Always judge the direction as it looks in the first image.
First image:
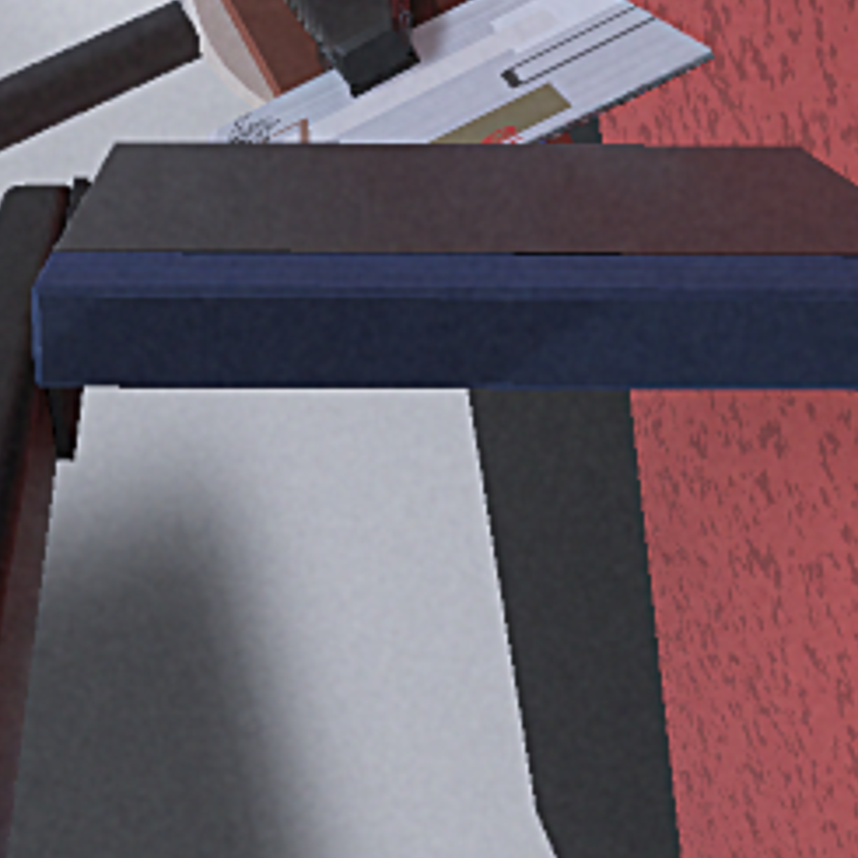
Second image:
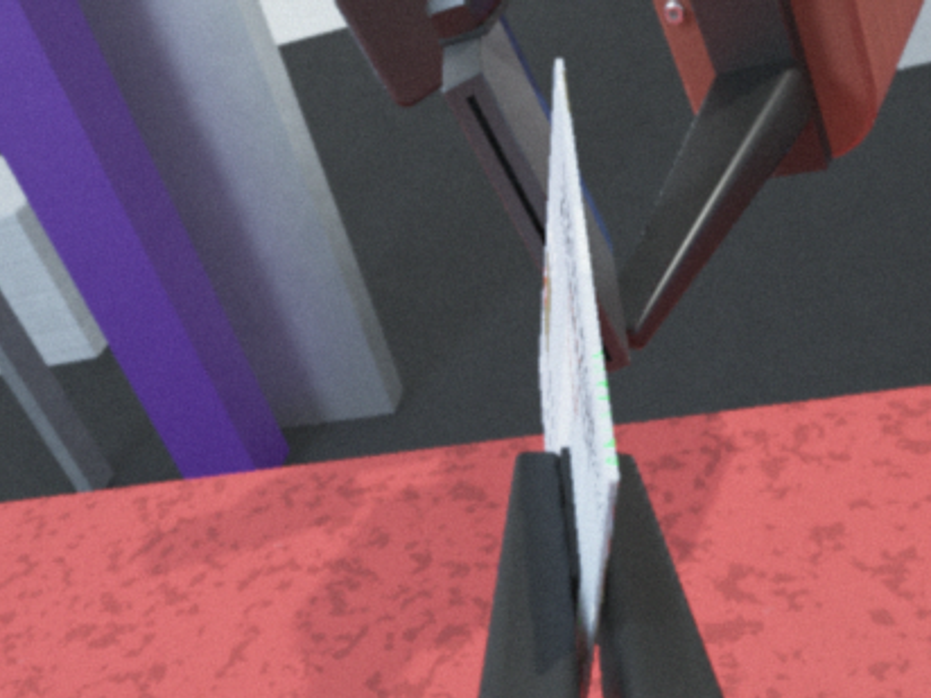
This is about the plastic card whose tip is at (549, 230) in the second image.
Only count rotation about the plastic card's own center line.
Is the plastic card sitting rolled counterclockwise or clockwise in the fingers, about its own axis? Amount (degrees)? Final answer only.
Clockwise, 2°

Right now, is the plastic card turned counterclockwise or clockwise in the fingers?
Clockwise
